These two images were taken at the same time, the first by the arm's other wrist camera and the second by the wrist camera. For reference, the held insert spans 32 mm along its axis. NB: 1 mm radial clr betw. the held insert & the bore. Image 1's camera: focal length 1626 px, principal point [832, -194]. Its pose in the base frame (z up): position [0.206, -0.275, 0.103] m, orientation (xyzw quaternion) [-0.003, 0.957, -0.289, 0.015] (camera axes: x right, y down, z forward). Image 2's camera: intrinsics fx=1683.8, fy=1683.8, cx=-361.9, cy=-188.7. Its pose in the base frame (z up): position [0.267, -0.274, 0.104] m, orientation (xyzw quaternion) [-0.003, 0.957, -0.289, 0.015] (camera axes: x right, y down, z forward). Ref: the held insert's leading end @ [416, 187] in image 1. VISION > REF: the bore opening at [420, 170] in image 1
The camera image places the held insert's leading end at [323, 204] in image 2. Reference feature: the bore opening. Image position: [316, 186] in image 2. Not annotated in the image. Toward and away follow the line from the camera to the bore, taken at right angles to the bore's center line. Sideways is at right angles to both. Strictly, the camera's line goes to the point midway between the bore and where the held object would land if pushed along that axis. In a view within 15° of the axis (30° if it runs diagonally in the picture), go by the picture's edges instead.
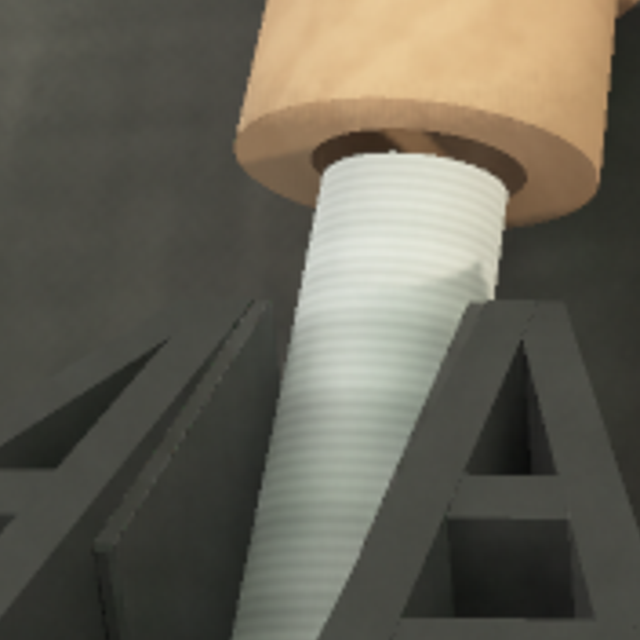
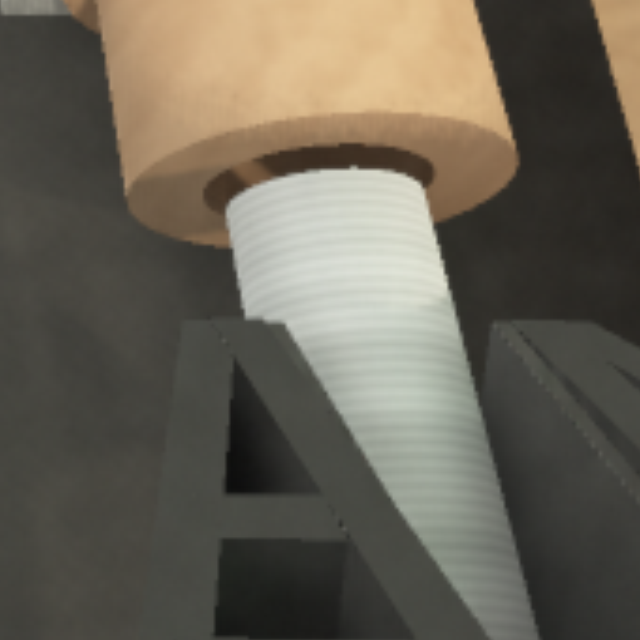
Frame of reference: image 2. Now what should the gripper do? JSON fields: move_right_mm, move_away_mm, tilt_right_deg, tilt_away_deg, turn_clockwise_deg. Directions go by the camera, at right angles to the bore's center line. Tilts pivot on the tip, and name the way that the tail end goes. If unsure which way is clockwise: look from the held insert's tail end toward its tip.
{"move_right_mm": -0.1, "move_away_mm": 0.3, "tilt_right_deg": 0, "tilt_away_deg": 0, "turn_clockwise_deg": 0}
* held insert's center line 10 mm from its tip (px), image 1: [386, 367]
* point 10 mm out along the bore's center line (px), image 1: [391, 347]
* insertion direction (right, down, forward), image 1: [0.01, -0.83, 0.55]
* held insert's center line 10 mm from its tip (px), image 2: [364, 389]
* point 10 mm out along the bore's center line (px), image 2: [356, 368]
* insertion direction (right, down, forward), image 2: [0.01, -0.83, 0.55]
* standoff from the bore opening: 1.2 mm
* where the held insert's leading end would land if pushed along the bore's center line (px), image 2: [319, 184]
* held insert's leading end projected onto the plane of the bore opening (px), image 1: [419, 168]
